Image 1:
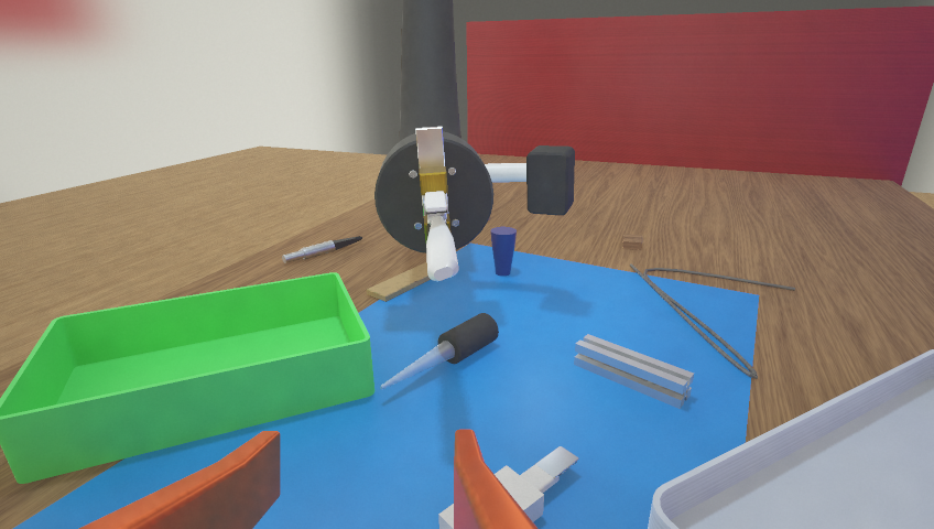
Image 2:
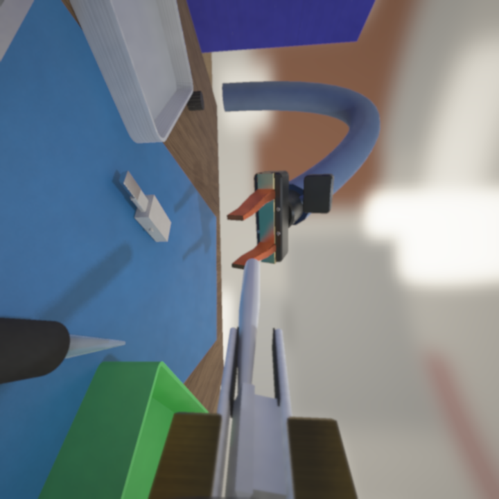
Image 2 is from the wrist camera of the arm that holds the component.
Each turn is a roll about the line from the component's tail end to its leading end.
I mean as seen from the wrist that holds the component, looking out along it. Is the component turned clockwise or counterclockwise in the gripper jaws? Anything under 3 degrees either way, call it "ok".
Clockwise
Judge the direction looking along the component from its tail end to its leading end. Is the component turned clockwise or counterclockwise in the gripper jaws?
Clockwise
